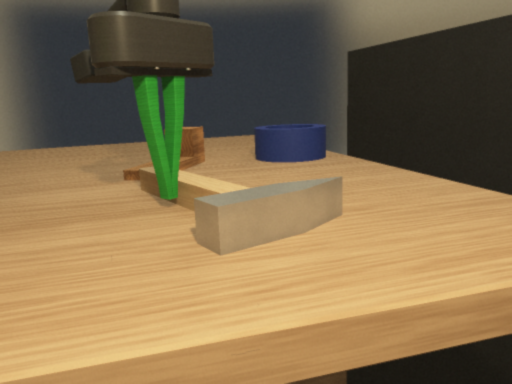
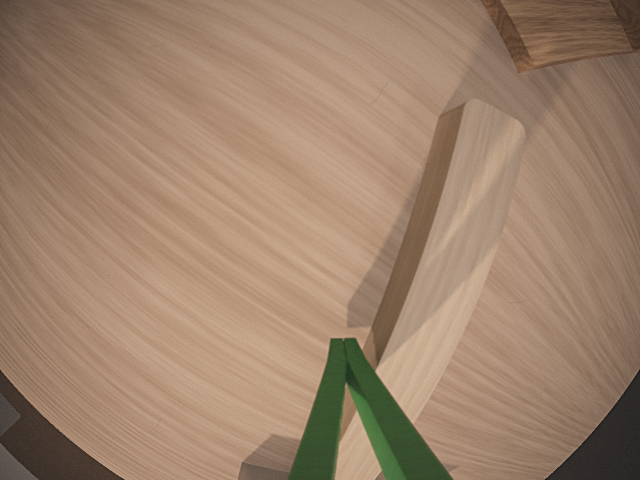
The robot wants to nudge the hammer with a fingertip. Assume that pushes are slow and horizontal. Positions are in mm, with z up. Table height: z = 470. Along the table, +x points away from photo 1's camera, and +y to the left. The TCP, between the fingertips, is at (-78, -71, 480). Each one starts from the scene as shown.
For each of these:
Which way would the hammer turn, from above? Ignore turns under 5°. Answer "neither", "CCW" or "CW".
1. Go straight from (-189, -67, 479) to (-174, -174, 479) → CCW
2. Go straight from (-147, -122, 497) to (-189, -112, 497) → CCW
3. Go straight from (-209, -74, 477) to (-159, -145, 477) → neither
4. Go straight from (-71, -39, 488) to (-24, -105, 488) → CW
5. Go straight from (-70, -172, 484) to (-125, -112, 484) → CCW
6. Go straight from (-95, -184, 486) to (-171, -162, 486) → CW
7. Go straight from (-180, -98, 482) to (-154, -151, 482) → neither
